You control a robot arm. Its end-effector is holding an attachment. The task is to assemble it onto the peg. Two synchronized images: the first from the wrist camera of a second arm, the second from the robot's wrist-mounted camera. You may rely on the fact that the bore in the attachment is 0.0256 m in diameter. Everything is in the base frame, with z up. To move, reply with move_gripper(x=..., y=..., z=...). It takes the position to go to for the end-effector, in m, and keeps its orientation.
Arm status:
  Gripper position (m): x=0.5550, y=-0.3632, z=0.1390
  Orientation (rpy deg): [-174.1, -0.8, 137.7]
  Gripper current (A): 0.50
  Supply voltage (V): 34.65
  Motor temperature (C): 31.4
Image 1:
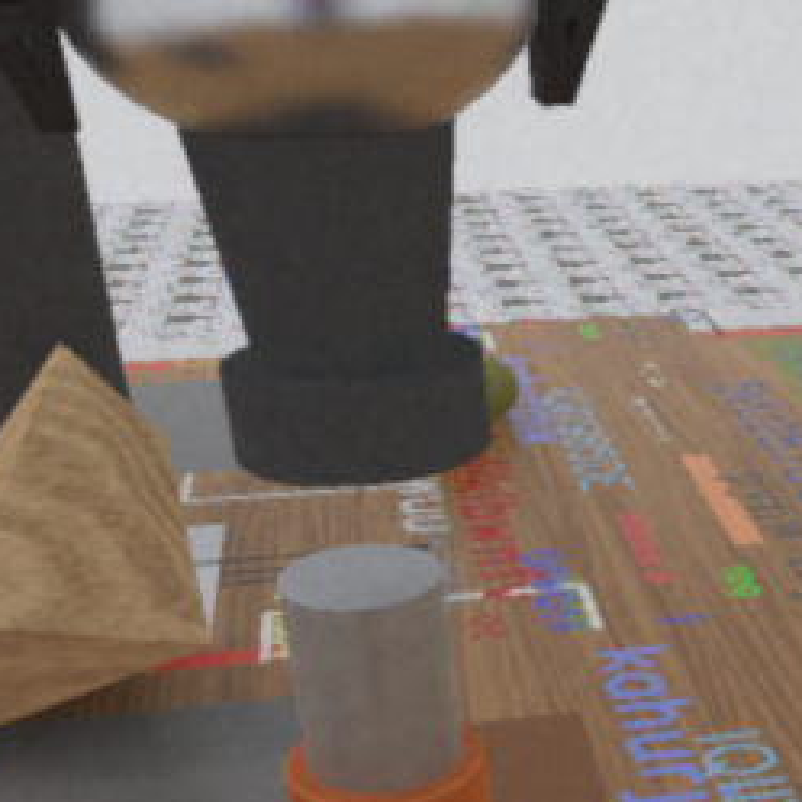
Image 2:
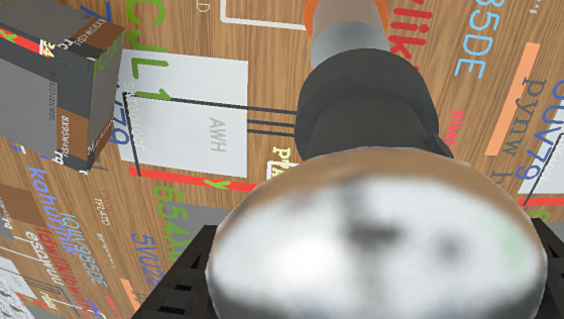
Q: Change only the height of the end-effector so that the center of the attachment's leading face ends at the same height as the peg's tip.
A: move_gripper(x=0.5550, y=-0.3632, z=0.1181)

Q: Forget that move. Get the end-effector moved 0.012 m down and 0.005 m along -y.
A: move_gripper(x=0.5550, y=-0.3682, z=0.1270)

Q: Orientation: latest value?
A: [-174.1, -0.8, 137.7]
